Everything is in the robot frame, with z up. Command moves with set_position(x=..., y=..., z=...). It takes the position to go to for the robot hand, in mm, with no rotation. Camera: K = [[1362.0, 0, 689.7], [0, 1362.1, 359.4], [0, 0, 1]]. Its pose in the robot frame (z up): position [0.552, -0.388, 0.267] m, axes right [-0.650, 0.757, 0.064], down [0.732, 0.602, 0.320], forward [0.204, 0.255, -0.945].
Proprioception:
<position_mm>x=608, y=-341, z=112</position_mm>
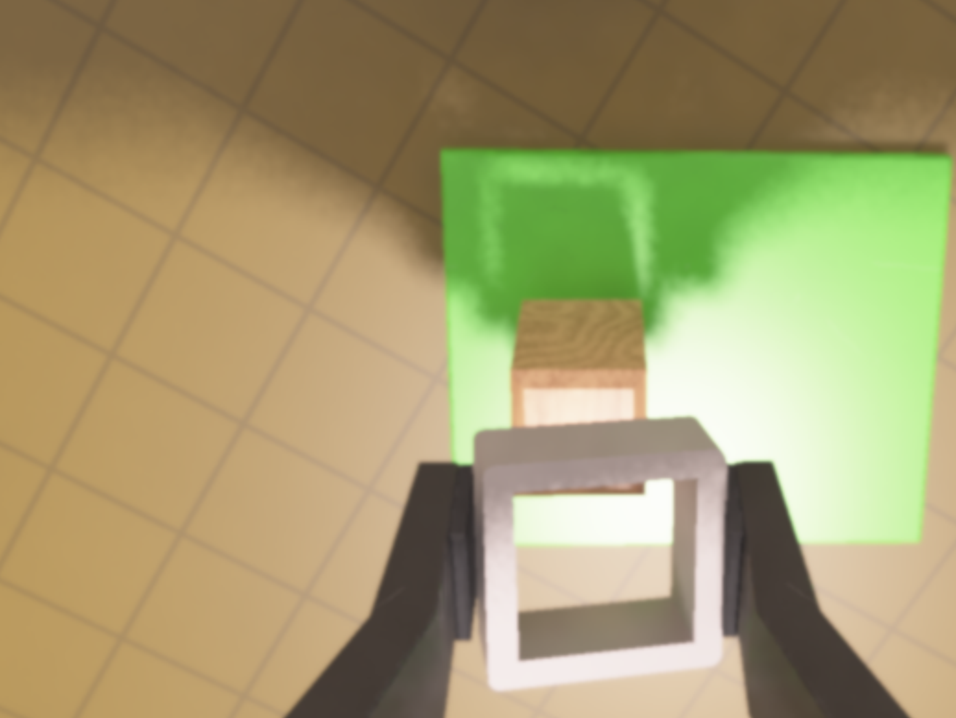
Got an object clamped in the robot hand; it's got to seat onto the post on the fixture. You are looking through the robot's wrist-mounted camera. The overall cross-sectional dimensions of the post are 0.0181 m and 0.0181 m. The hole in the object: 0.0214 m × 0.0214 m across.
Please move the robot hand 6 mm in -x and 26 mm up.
set_position(x=602, y=-341, z=138)

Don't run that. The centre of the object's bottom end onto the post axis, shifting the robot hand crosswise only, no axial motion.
set_position(x=603, y=-347, z=112)
